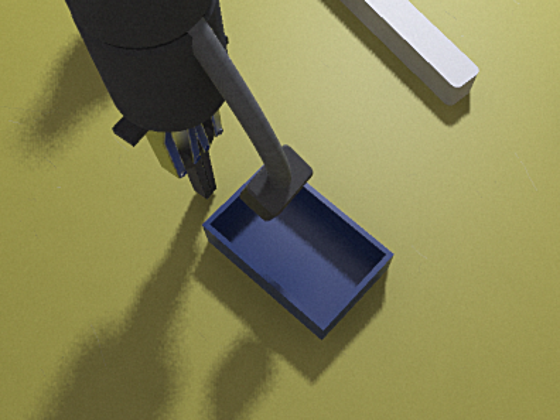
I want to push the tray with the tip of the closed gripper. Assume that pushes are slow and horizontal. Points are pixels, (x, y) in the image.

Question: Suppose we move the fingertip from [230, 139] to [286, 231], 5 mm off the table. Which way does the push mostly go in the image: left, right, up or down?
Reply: down

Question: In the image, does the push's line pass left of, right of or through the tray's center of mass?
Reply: Through it

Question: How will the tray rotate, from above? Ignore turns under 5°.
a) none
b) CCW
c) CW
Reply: a
